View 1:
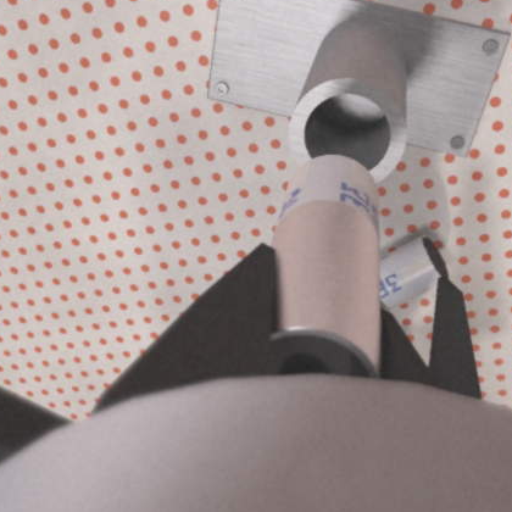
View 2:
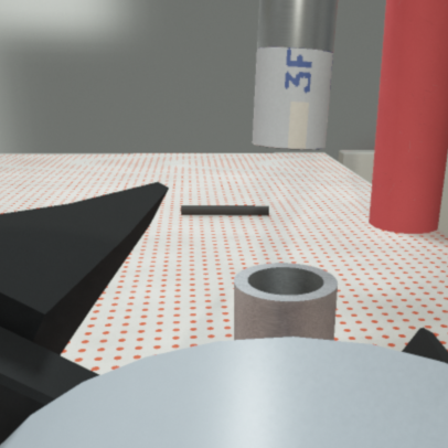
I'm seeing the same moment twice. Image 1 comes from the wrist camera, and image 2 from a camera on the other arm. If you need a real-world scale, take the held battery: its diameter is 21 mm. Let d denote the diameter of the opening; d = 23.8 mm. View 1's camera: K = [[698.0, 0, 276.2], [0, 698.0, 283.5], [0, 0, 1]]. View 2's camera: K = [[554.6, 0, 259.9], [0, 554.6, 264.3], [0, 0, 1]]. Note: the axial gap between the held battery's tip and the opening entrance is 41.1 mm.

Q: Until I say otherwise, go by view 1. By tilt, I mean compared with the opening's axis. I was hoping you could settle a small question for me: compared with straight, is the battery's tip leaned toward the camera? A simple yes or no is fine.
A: No
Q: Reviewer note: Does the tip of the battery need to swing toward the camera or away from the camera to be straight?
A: The tip needs to swing 4° toward the camera.
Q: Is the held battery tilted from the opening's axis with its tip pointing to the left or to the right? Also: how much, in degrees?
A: Left, 1°
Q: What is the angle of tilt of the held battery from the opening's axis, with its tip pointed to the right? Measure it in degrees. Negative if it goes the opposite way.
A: -1
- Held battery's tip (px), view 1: [332, 198]
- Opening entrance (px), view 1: [346, 136]
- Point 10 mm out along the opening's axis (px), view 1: [344, 150]
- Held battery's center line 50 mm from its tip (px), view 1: [316, 315]
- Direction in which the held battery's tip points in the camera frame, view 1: [0.12, -0.49, 0.86]
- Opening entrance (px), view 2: [285, 280]
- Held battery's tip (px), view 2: [288, 146]
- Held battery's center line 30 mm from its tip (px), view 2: [296, 34]
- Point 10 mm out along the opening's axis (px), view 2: [286, 249]
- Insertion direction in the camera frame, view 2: [-0.01, 0.94, 0.34]
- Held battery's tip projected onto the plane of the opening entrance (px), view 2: [284, 279]
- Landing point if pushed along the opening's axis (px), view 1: [345, 133]
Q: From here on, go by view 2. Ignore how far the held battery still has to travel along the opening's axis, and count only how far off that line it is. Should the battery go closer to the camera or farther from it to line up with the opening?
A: Closer
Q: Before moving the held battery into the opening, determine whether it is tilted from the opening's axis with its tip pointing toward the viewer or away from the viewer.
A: Toward
